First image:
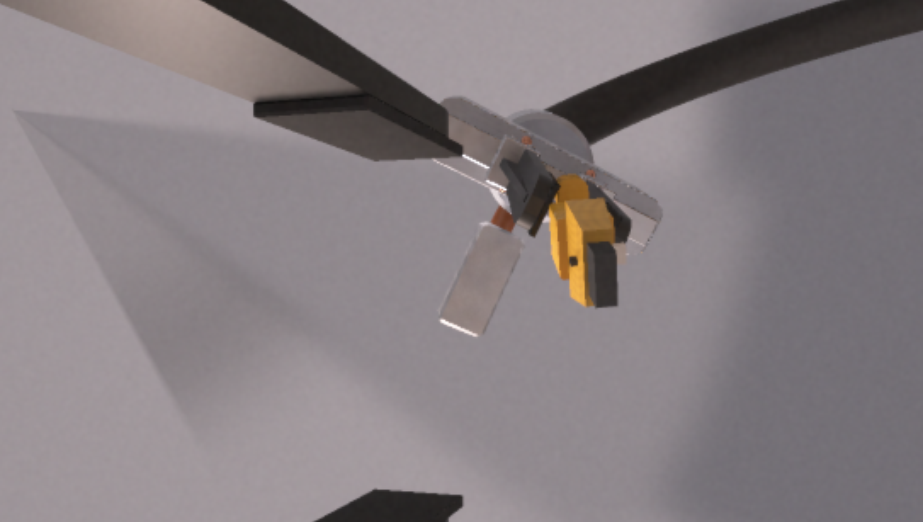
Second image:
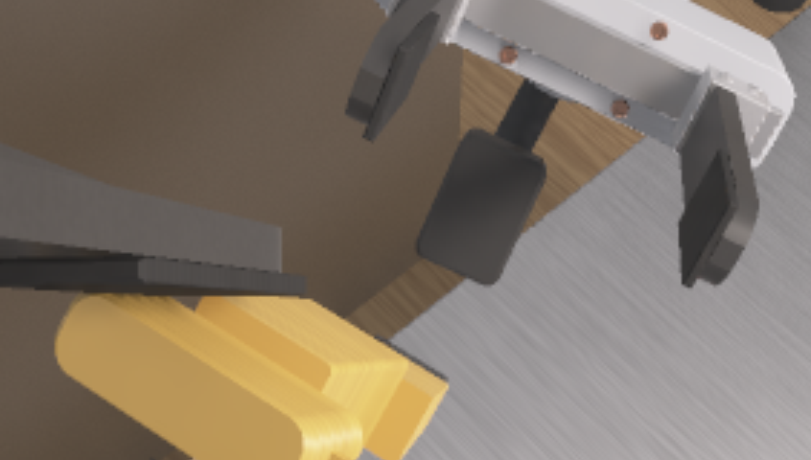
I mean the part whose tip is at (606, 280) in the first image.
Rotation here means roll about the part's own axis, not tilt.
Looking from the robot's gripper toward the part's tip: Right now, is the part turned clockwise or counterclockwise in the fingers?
Clockwise
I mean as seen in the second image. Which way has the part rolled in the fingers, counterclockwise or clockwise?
Clockwise
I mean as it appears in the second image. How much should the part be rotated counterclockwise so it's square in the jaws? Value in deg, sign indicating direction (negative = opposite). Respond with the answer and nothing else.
30
